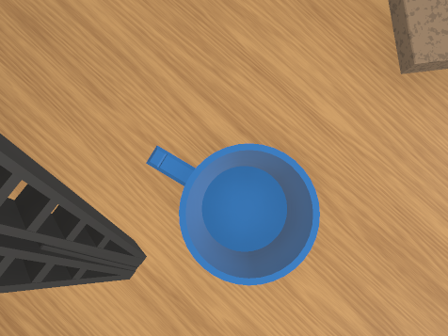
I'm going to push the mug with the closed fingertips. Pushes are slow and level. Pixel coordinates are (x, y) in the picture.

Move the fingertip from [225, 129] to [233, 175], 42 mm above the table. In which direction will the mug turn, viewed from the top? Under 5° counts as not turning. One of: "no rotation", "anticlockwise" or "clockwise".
no rotation
